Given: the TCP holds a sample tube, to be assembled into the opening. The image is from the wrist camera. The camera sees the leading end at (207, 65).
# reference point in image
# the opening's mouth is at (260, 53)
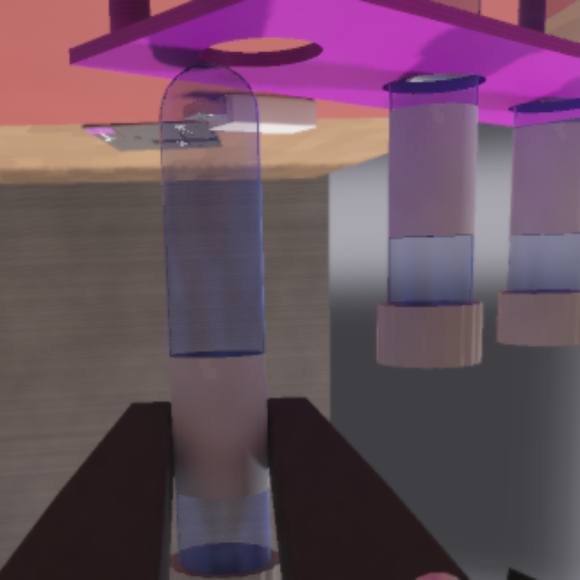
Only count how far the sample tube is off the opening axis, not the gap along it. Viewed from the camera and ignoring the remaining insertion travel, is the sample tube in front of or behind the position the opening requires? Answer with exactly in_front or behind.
behind
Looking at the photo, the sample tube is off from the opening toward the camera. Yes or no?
No
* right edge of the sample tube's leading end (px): (217, 65)
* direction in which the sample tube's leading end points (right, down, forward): [-0.03, -0.99, -0.16]
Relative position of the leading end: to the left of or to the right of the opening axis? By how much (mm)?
left, 7 mm
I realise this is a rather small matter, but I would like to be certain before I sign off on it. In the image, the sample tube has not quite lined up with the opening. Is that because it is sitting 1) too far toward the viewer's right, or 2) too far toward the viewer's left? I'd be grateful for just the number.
2
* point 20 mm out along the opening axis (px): (264, 224)
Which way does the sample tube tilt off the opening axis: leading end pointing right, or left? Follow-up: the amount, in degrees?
0 deg
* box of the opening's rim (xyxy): [199, 37, 322, 67]
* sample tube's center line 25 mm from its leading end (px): (214, 268)
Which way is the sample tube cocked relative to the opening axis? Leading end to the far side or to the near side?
far side
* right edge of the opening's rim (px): (322, 51)
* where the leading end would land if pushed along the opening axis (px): (207, 63)
